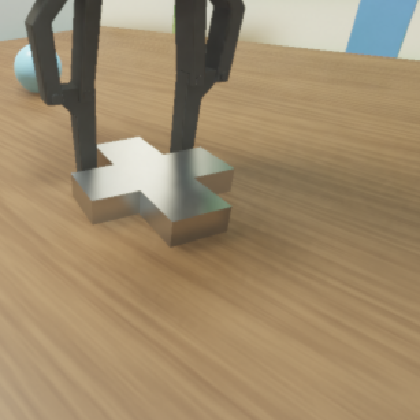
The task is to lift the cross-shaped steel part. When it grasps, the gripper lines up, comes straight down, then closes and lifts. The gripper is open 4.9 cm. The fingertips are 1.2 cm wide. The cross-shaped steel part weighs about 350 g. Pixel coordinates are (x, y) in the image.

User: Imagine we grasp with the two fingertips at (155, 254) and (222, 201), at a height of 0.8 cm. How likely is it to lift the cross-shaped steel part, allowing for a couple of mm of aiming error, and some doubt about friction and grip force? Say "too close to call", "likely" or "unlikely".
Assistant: too close to call
